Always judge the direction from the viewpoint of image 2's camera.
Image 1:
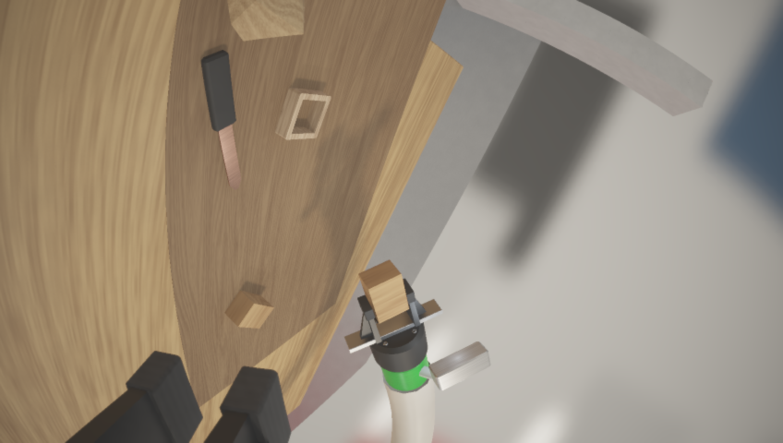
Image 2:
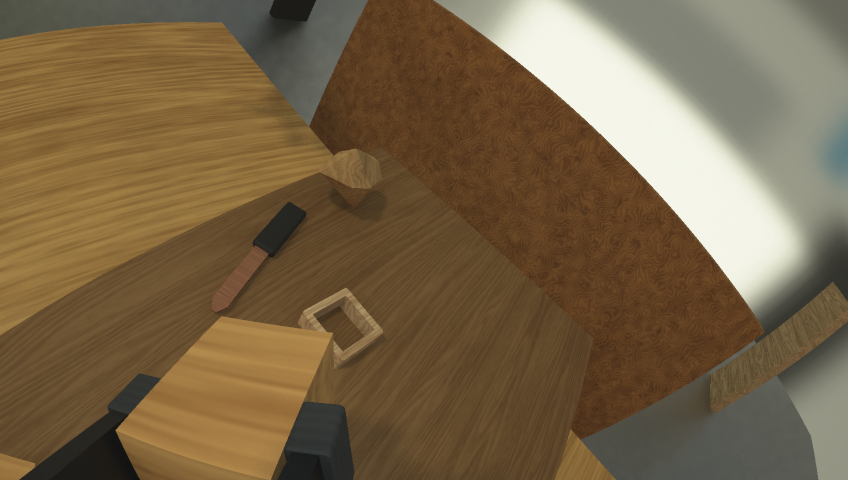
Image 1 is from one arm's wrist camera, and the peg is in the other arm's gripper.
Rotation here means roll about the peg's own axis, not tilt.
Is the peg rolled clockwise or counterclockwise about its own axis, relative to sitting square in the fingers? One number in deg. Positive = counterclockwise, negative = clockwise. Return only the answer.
-4
